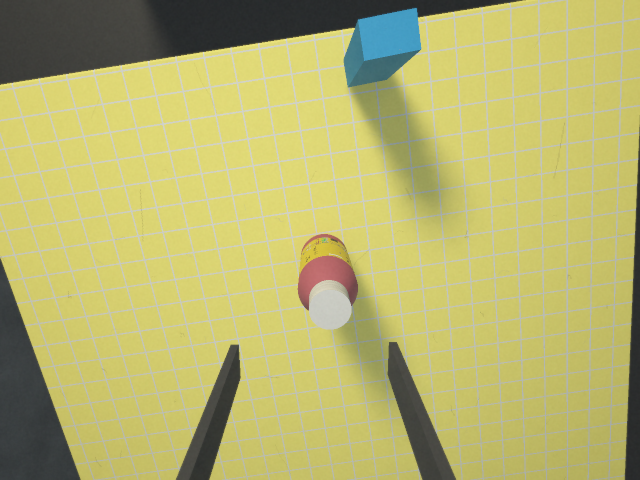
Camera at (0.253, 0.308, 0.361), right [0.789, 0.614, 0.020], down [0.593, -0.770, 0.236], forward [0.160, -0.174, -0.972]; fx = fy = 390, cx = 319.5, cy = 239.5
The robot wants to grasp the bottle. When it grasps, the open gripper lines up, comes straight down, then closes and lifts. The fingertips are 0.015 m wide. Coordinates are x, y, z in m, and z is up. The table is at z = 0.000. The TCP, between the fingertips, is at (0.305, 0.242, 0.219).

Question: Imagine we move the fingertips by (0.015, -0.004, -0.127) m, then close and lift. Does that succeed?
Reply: Yes.

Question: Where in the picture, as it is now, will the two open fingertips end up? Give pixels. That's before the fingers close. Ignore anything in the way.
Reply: (284, 282) and (366, 281)

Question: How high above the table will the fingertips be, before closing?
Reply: 0.091 m

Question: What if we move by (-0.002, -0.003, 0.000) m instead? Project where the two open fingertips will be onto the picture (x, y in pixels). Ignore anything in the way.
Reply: (231, 363) and (378, 360)

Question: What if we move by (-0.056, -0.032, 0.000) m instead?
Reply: (77, 341) and (229, 338)

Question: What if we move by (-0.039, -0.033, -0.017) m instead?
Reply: (133, 345) and (268, 343)

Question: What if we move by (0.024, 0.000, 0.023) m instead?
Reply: (284, 430) and (450, 427)
